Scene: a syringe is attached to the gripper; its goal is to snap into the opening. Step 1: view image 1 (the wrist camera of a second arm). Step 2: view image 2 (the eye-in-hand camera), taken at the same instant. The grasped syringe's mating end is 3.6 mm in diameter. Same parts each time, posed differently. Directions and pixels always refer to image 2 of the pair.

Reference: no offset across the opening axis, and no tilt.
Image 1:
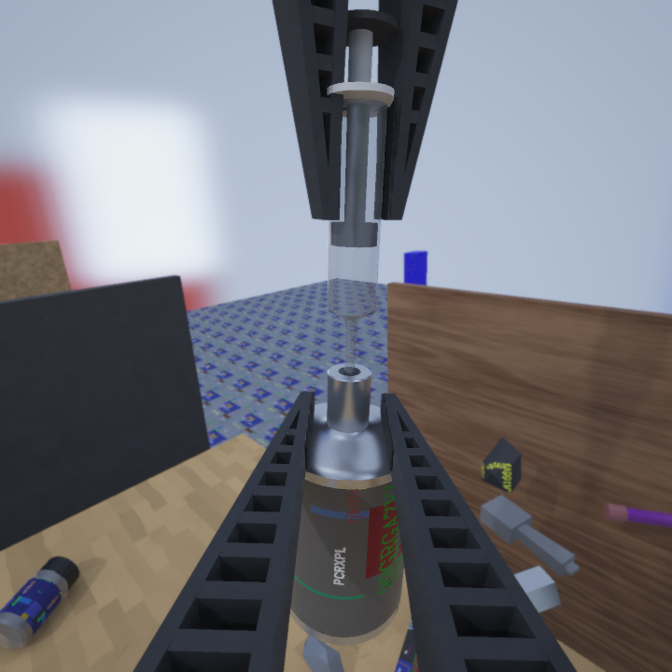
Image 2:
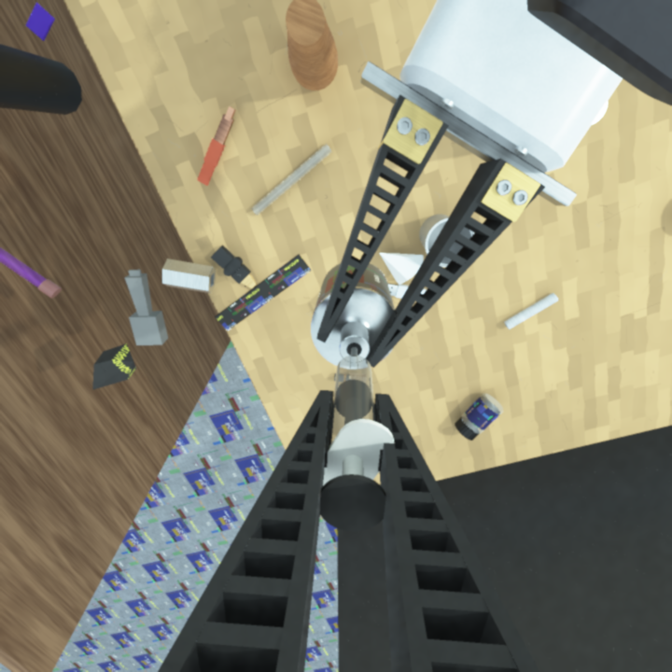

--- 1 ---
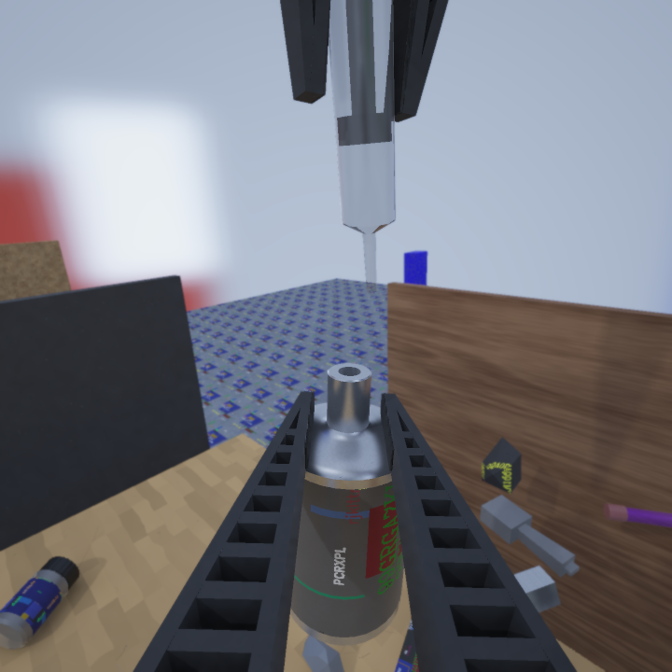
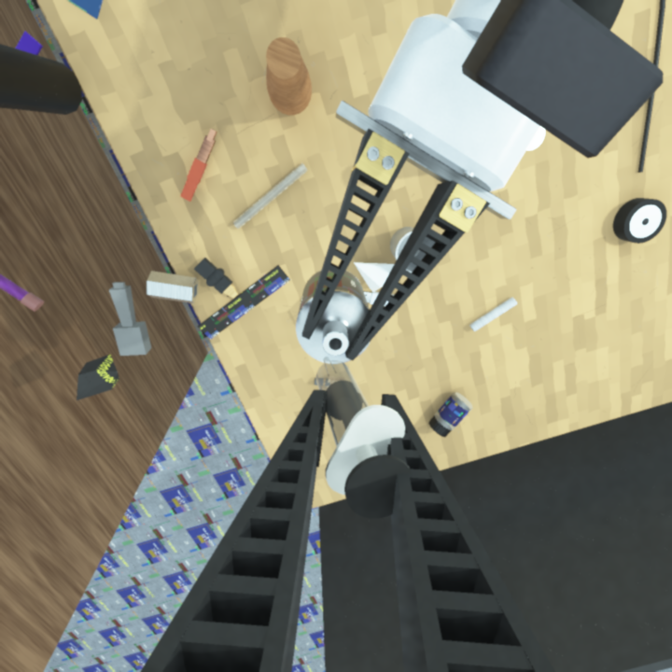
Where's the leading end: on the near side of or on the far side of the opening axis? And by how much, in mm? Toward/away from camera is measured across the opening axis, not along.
3.1 mm to the near side
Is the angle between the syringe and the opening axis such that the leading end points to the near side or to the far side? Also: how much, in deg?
4° to the far side
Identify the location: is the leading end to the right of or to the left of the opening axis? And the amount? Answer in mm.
4.6 mm left
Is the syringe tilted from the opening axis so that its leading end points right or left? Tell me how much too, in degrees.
9° left

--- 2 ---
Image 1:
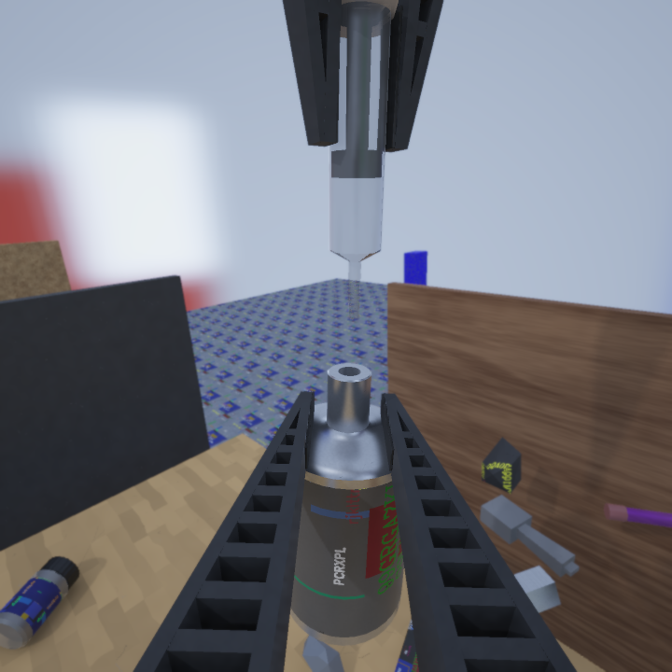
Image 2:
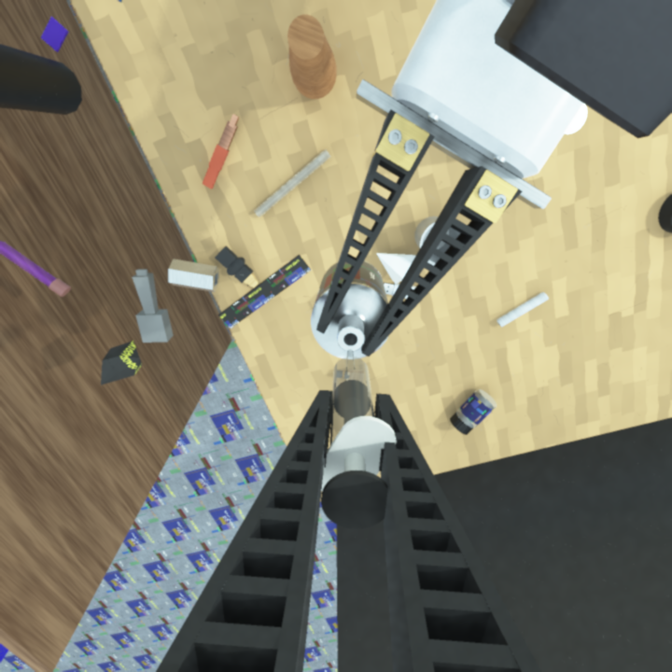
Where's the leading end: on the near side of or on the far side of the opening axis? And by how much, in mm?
1.3 mm to the near side
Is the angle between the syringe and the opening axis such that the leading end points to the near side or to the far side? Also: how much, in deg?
1° to the far side
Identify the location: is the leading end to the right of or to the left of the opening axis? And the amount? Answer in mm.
0.1 mm left
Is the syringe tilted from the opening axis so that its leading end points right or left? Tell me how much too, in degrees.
2° left

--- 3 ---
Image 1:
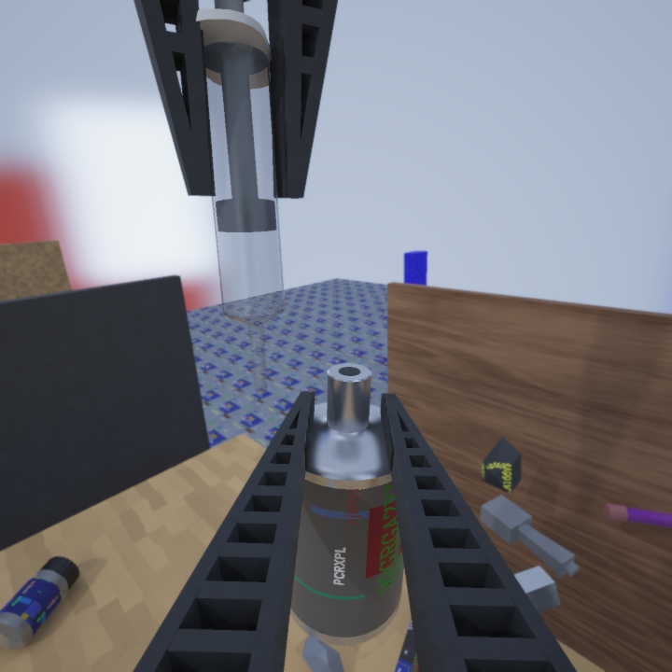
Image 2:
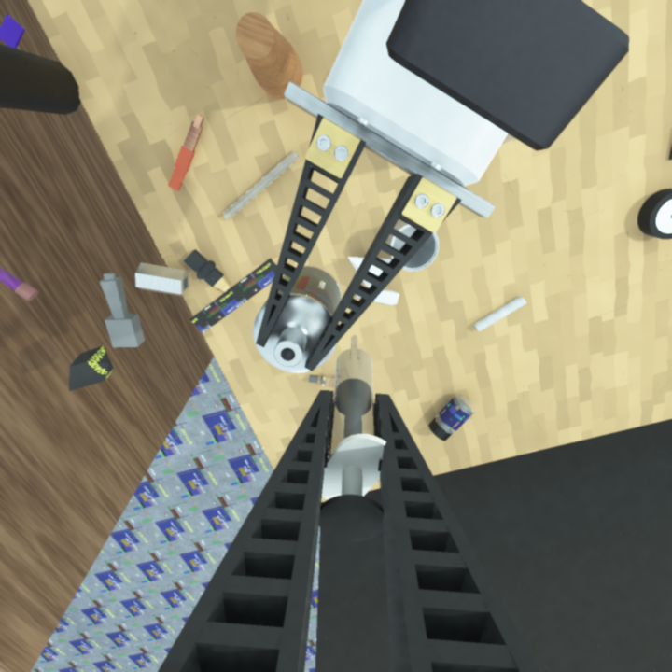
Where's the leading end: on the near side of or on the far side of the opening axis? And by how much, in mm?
17.5 mm to the near side
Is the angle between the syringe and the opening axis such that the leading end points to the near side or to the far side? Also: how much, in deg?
8° to the near side
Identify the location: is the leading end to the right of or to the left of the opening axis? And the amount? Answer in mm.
28.6 mm right
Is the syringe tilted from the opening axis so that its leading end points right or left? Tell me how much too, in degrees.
1° left
